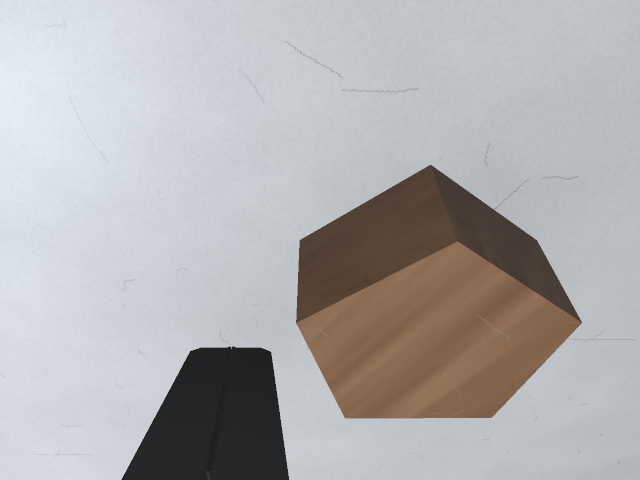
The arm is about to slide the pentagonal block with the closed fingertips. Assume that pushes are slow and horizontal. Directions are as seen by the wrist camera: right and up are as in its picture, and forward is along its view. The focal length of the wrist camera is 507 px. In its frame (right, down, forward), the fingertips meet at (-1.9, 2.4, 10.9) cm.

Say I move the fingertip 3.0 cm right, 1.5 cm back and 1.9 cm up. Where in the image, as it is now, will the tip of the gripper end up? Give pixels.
(377, 269)

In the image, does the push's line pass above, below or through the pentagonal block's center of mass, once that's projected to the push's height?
Above it

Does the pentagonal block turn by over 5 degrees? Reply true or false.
true
